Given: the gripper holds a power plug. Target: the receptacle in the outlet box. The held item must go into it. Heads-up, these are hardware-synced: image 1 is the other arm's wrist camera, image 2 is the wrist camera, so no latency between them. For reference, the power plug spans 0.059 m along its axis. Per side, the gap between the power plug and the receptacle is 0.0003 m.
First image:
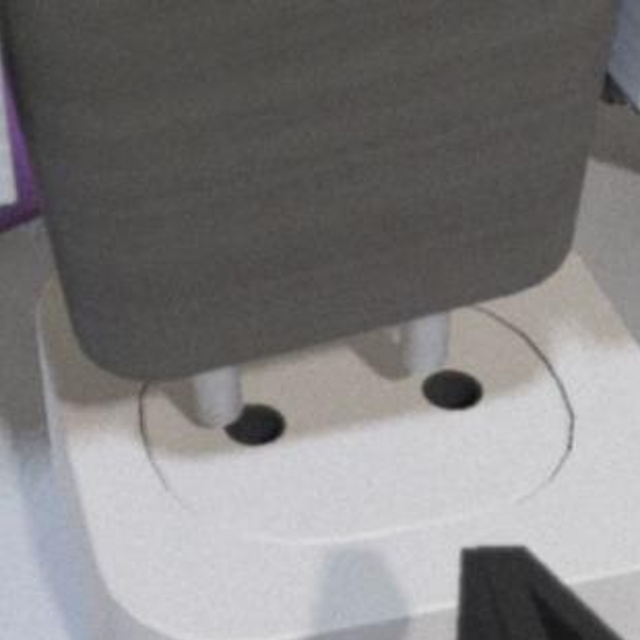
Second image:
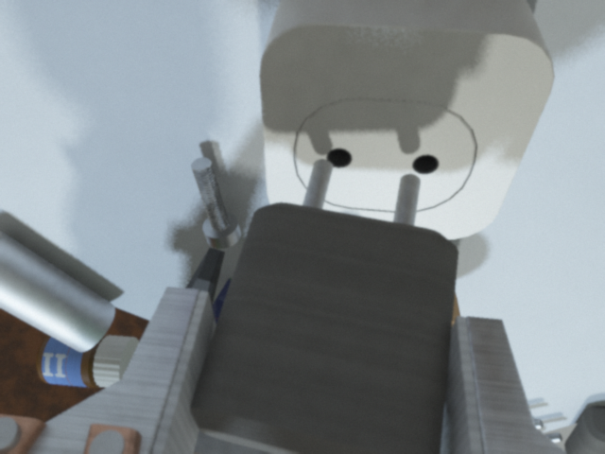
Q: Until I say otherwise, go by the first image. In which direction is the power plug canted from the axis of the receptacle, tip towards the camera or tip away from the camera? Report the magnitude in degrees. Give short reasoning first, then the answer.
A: If it were straight, the power plug would be seen about 48° from end-on
It's seen about 35° from end-on
Its rear end leans 48 - 35 = 13° towards the camera, so its tip points away from the camera
So: 13° away
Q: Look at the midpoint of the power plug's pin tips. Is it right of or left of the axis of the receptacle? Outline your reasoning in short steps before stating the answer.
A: Tip at [321, 382], receptacle at [354, 407]
Gap along the axis ≈ 3.7 mm
Pushed straight in, it lands at [319, 412]
Its miss has a component of 34.3 px left
Scale that way ≈ 10.92 px/mm
Offset = 34.3 / 10.92 = 3.1 mm
So: Left
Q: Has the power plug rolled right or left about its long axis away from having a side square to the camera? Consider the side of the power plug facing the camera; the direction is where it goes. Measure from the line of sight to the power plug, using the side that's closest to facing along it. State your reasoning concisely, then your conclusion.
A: Across its tip, its midline runs from [197, 414] to [444, 351]
Square to the camera, that would run from [193, 387] to [451, 377]
So it's rolled about 15° right
So: Right
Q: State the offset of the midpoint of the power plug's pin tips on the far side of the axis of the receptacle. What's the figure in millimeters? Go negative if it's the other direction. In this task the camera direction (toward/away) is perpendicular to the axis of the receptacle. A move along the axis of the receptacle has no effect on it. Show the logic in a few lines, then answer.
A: The first image: tip at [321, 382], receptacle at [354, 407]
The second image: tip at [366, 171], receptacle at [382, 161]
Let g be the gap along the axis, d the offset away from the first image's camera, and s the offset to the right in the first image
s ≈ -3.1 mm
In the first image it looks 2.0 mm out along the axis: 0.74 g + 0.68 d + 0.01 s = 2.0
In the second image it looks 2.0 mm out along the axis: 0.64 g - 0.68 d + 0.34 s = 2.0
Solving: g = 3.7 mm, d = -1.0 mm
So: -1.0
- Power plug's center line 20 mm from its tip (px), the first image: [317, 236]
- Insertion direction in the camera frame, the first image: [0.01, 0.69, 0.72]
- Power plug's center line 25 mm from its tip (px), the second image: [345, 273]
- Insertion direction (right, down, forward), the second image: [0.12, -0.75, 0.66]
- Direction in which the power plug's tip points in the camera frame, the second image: [0.24, -0.85, 0.47]
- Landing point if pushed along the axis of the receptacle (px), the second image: [367, 160]
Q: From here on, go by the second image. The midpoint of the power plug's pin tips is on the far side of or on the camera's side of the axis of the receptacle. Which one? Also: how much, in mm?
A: 0.4 mm to the camera's side
